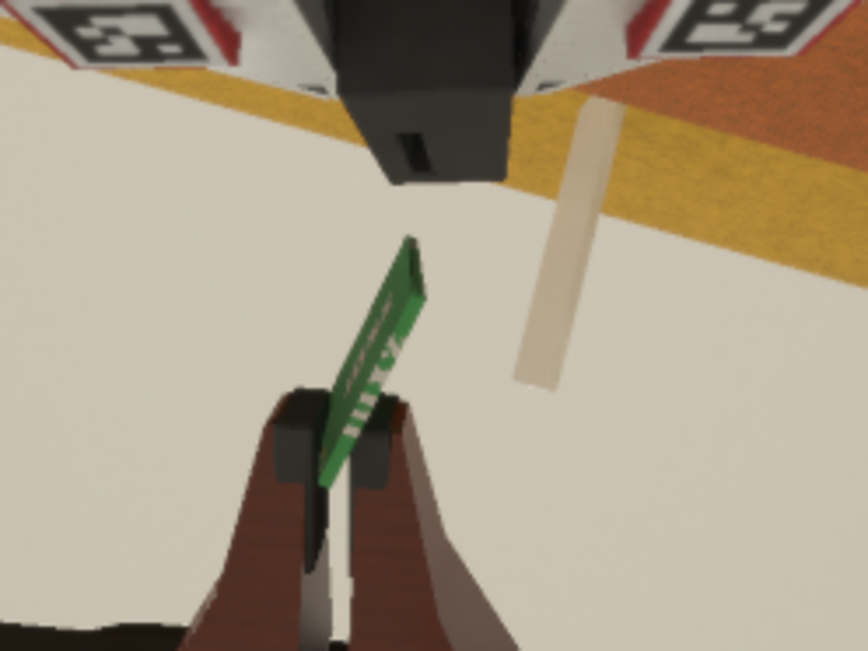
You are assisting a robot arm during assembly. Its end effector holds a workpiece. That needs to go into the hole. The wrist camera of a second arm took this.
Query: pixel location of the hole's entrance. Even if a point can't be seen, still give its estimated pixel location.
(416, 156)
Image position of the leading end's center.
(415, 263)
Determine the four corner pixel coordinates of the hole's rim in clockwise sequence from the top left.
(396, 134), (419, 133), (432, 174), (413, 174)
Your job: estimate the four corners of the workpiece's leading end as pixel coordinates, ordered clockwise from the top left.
(406, 234), (418, 239), (427, 299), (413, 292)
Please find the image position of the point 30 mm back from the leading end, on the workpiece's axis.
(333, 429)
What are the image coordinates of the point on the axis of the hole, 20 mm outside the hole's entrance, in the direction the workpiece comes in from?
(417, 288)
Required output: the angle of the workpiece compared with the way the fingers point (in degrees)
24°
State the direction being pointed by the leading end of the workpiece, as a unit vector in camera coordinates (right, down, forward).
[0.42, -0.87, -0.26]
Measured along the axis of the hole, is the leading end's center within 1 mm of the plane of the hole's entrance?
no
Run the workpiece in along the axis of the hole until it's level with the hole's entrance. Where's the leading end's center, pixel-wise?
(414, 152)
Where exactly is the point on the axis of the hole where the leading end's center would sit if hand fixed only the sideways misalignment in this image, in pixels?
(417, 265)
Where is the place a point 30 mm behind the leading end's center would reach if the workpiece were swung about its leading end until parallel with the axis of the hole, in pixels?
(418, 478)
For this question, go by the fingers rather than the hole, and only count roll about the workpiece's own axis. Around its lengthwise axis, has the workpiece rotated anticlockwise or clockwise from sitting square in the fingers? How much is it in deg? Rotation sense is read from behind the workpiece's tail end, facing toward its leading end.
clockwise, 9°
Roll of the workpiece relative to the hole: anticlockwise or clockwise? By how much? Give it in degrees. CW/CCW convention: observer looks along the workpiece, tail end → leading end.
clockwise, 14°
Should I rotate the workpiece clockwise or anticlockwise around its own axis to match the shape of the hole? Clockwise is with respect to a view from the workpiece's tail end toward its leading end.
anticlockwise
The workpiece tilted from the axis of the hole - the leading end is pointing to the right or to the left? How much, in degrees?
right, 26°
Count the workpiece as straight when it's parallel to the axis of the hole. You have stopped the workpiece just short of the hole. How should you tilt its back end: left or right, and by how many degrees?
Right, 26°
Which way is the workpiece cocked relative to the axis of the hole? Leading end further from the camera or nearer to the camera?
nearer
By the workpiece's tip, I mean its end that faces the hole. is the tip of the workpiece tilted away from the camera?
no
